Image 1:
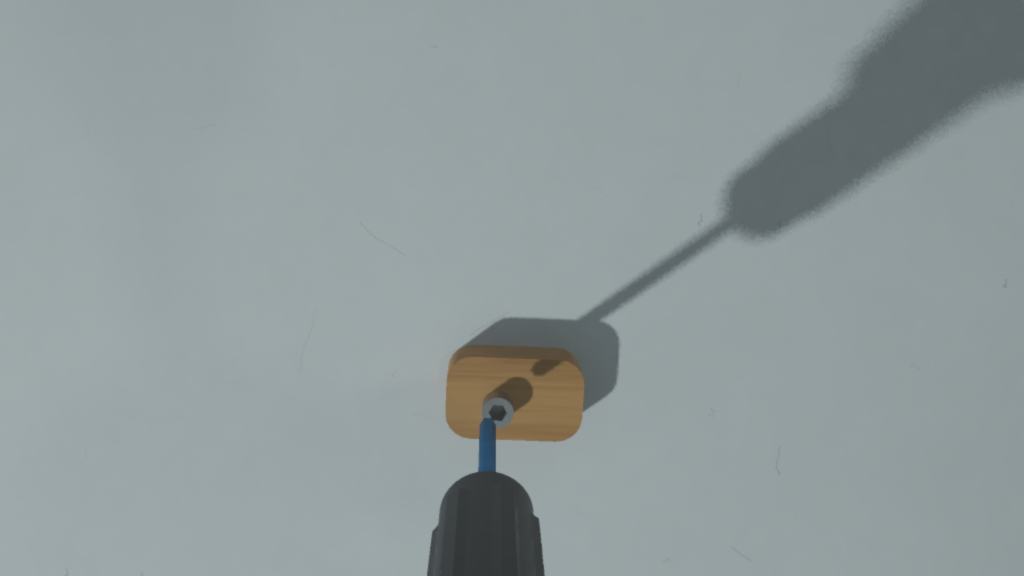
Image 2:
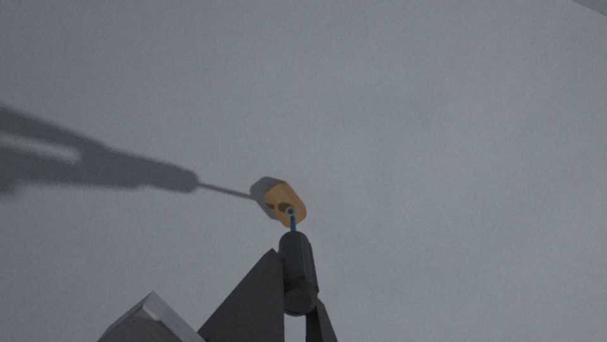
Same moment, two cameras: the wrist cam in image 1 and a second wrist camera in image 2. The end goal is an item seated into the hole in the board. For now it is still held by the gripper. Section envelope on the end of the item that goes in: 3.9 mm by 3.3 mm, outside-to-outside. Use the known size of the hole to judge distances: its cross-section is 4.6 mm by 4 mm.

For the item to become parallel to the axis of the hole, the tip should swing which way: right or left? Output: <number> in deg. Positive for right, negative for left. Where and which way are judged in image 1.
-0.3
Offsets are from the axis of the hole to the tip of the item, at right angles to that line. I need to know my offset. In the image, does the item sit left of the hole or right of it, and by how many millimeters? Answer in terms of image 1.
Left of it, 2.5 mm
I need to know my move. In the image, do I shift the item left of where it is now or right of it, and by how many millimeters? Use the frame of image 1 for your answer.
Right of it, 2.5 mm
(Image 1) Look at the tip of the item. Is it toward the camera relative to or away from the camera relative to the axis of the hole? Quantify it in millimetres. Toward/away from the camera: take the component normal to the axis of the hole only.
toward, 0.1 mm
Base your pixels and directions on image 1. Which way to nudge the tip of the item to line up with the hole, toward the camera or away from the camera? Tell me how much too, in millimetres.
away, 0.1 mm
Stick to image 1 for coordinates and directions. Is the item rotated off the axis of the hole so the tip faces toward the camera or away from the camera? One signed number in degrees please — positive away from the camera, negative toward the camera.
-0.8
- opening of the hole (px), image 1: (497, 413)
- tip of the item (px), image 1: (487, 424)
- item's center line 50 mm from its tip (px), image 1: (486, 516)
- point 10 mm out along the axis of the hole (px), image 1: (498, 427)
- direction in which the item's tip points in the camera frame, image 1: [-0.02, -0.23, 0.97]
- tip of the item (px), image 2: (292, 217)
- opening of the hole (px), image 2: (290, 211)
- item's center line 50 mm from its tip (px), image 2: (294, 245)
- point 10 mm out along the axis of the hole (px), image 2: (290, 215)
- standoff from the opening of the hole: 8.4 mm
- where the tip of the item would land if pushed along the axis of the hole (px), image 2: (292, 213)
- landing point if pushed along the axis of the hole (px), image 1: (487, 412)
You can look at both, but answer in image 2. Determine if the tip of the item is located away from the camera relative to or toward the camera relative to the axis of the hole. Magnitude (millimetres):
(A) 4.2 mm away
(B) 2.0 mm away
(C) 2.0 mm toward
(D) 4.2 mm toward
B
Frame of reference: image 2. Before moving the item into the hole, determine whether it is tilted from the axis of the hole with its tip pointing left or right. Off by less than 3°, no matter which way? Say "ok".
ok
